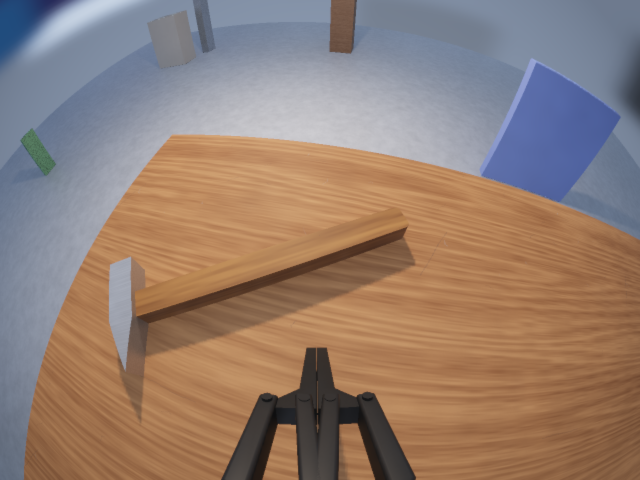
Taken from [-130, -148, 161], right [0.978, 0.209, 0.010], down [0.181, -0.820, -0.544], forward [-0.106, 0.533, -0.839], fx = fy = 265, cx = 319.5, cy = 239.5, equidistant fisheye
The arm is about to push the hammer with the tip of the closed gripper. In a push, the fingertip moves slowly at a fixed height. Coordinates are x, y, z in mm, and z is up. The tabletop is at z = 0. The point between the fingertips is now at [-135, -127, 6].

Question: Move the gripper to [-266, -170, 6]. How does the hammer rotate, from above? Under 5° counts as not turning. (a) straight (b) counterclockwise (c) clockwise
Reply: c
